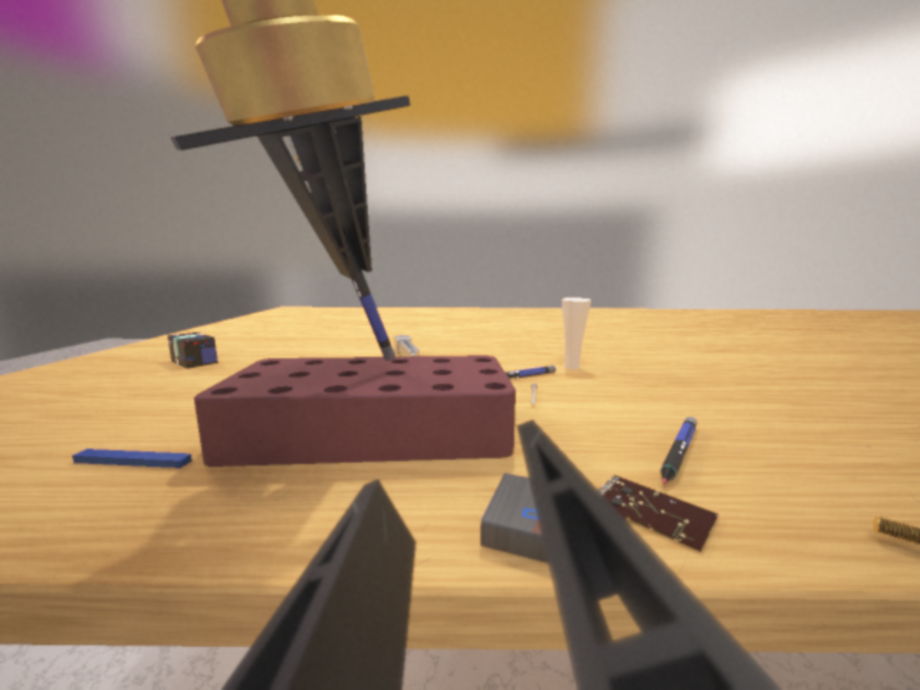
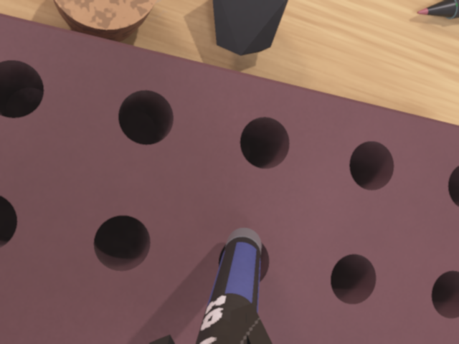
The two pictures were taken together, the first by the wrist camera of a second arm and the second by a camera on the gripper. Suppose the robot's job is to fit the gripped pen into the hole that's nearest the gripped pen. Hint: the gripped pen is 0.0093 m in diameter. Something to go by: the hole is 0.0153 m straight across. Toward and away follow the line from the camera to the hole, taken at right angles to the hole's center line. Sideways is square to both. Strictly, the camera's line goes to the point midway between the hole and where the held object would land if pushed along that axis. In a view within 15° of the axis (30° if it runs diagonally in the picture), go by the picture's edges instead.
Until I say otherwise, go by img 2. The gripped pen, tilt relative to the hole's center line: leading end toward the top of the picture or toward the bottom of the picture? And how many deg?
Up, 15°
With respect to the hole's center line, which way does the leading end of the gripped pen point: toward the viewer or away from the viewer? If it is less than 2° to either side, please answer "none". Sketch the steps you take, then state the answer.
Leading end at (244, 243)
50 mm back along its center line: (231, 314)
If it were straight, that would be at (321, 272)
The difference has a component of 60.6 px toward the viewer
At about 5.25 px/mm, that's 60.6 / 5.25 = 11.5 mm
Its tail end leans asin(11.5 / 50) = 13° that way, so its leading end points away from the viewer
=> Away
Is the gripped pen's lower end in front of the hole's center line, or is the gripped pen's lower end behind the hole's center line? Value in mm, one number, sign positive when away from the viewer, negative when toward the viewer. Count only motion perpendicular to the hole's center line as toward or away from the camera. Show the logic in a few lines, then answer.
Img 2: leading end at (244, 243), hole at (244, 262)
Img 1: leading end at (390, 358), hole at (395, 373)
Let g be the gap along the axis, d the offset away from img 2's camera, and s the offset downward in img 2
s ≈ -4.7 mm
In img 2 it looks -2.2 mm out along the axis: 0.31 g + 0.95 d + 0.05 s = -2.2
In img 1 it looks 11.5 mm out along the axis: 0.96 g - 0.1 d - 0.26 s = 11.5
Solving: g = 10.1 mm, d = -5.4 mm
=> -5.4
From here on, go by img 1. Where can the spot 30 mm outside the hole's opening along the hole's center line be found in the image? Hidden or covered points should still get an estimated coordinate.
(394, 333)
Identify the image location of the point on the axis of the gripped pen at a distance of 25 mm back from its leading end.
(378, 329)
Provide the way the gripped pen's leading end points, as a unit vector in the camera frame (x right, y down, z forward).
[0.27, 0.87, 0.41]
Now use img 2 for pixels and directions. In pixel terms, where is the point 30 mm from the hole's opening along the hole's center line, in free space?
(279, 279)
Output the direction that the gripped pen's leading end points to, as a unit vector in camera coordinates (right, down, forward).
[0.08, -0.13, 0.99]
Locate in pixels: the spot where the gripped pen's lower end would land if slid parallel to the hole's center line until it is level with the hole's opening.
(234, 240)
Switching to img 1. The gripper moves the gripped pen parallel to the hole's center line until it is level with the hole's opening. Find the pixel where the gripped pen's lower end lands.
(390, 371)
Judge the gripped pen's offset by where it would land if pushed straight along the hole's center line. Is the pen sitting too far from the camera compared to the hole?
Yes
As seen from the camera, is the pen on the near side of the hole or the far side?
far
